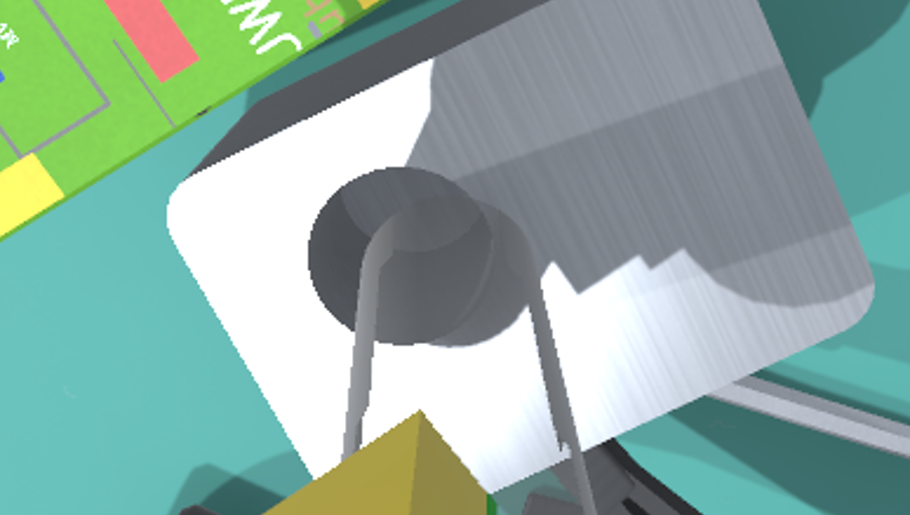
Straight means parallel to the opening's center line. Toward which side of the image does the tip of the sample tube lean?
Left
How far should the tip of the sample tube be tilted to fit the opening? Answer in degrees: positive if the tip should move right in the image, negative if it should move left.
+3°
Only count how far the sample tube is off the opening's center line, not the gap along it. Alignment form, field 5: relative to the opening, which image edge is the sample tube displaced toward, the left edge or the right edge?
Right edge
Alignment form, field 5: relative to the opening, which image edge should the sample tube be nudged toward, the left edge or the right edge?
Left edge
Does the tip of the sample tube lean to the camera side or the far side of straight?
It leans to the camera side, by 4°.
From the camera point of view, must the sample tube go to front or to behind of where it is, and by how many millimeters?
To front, 1.5 mm
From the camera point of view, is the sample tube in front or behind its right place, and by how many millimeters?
Behind, 1.5 mm
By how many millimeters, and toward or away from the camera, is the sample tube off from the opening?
1.5 mm away from the camera.
